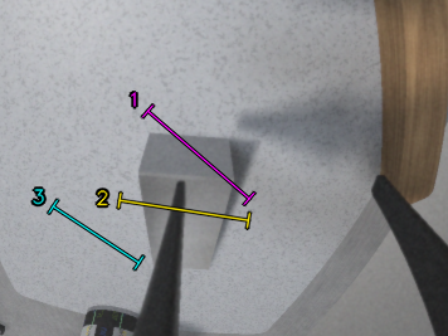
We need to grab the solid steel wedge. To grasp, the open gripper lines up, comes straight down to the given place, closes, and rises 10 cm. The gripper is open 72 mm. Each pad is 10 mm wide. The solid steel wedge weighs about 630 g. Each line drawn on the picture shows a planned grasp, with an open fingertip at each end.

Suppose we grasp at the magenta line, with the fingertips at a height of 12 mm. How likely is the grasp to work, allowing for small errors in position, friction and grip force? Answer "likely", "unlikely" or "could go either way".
unlikely
